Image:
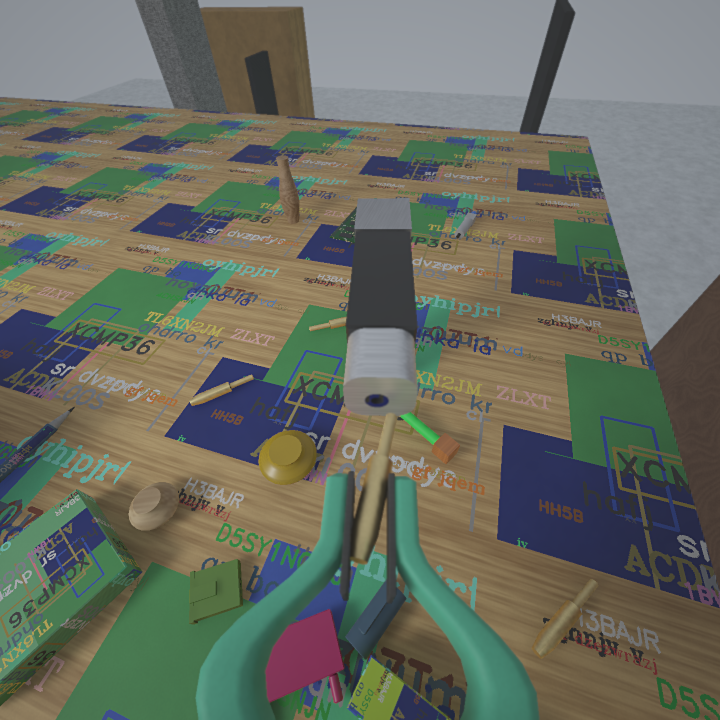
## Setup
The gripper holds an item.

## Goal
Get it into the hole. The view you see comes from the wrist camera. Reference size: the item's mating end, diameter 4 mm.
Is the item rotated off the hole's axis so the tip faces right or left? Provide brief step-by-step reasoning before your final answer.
Tip at (392, 415)
30 mm back along its center line: (372, 497)
If it were straight, that would be at (392, 503)
The difference has a component of 20.0 px left
At about 3.42 px/mm, that's 20.0 / 3.42 = 5.8 mm
Its rear end leans asin(5.8 / 30) = 11° that way, so its tip points right
Final answer: Right
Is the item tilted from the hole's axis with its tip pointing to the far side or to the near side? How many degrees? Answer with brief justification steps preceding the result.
If it were straight, the item would be seen about 59° from end-on
It's seen about 55° from end-on
Its rear end leans 59 - 55 = 4° to the near side, so its tip points to the far side
Final answer: Far side, 4°
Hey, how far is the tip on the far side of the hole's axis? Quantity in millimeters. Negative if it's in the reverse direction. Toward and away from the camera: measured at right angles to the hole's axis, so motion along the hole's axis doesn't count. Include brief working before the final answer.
Tip at (392, 415), hole at (376, 400)
Gap along the axis ≈ 4.3 mm
Pushed straight in, it lands at (391, 404)
Its miss has a component of 4.0 px to the far side
Scale that way ≈ 1.56 px/mm
Offset = 4.0 / 1.56 = 2.6 mm
Final answer: 2.6
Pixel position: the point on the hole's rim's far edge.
(376, 404)
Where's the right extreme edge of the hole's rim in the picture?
(383, 400)
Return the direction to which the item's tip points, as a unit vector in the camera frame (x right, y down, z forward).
[0.25, -0.70, 0.67]
